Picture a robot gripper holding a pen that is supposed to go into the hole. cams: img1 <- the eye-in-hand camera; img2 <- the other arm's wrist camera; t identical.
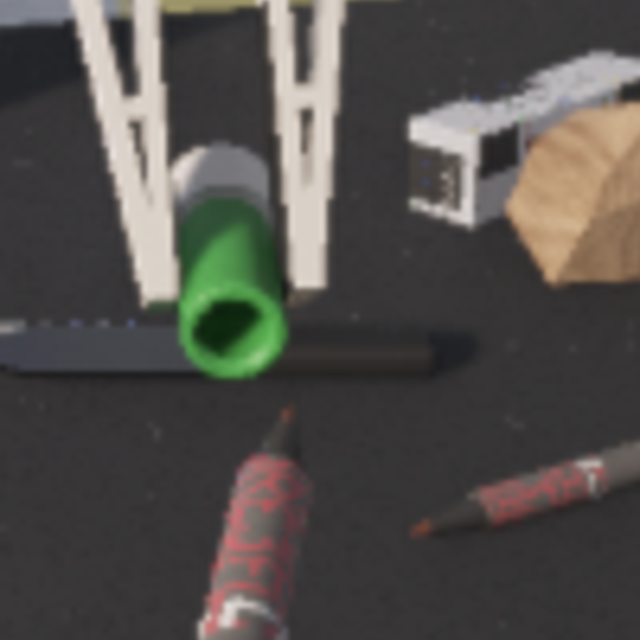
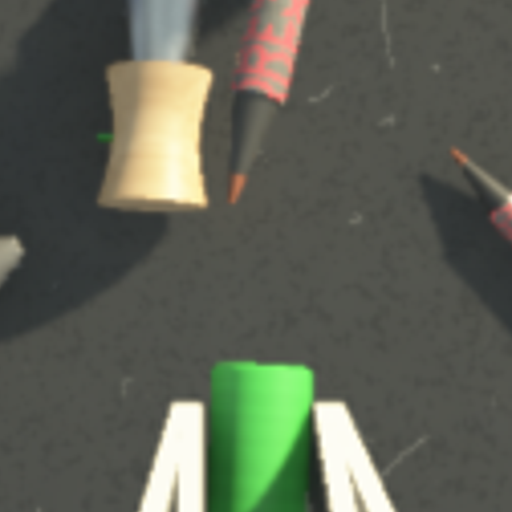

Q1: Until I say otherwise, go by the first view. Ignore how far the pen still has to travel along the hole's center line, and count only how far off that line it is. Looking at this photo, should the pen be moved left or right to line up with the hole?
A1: It should be moved left.
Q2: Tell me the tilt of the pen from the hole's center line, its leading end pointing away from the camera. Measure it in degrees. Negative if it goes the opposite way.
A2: -0.3
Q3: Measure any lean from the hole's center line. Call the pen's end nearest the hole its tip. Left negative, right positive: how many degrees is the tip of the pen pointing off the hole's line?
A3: 10.9°
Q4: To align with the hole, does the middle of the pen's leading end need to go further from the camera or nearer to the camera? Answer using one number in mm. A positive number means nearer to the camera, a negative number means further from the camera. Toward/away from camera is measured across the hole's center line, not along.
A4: -1.4
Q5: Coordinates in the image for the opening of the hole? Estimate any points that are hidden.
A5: [234, 333]
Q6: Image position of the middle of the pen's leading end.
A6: [289, 409]
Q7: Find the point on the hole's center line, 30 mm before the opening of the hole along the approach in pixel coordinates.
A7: [246, 452]
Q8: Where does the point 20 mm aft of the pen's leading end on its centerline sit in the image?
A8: [270, 502]
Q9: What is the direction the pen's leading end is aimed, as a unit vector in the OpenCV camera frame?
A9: [0.19, -0.40, 0.90]
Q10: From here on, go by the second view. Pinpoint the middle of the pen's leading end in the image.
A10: [230, 203]
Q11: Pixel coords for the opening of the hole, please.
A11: [261, 367]
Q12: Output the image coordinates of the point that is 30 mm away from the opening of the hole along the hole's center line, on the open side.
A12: [269, 166]
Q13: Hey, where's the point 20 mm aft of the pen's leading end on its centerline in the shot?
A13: [260, 81]
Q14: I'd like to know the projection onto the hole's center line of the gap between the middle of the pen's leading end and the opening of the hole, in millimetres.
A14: 23.5
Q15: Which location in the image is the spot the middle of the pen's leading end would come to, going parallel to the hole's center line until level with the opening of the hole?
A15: [222, 364]
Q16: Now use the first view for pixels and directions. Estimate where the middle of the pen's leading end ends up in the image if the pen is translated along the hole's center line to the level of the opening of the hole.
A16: [276, 319]
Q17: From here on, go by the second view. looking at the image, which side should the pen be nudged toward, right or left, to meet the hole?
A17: right
